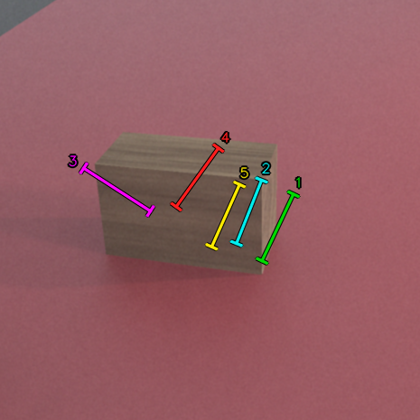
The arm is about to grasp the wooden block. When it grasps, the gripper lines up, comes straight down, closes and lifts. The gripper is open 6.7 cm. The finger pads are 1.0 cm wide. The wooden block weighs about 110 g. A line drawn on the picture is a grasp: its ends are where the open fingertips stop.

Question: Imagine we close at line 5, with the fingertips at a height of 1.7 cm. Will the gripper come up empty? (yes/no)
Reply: no
